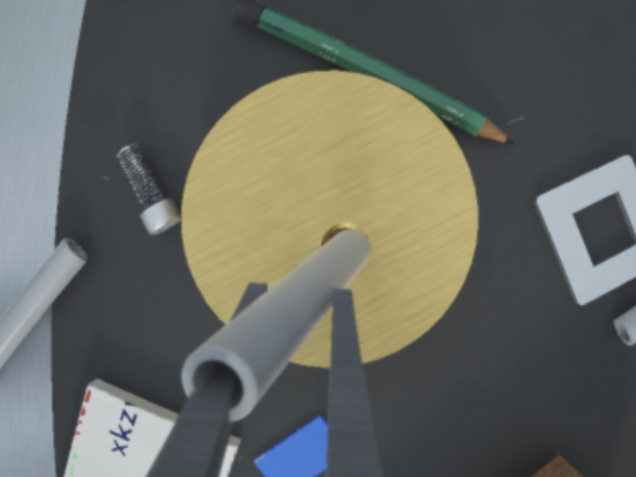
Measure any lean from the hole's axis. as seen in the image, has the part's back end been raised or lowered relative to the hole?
it's been lowered.
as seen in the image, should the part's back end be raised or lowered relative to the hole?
it should be raised.
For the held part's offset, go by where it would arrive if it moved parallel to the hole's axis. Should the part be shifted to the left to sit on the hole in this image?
Yes
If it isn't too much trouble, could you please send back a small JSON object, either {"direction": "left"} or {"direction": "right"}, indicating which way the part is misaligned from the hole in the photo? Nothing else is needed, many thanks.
{"direction": "right"}
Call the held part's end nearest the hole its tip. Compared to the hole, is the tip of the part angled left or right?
Right.
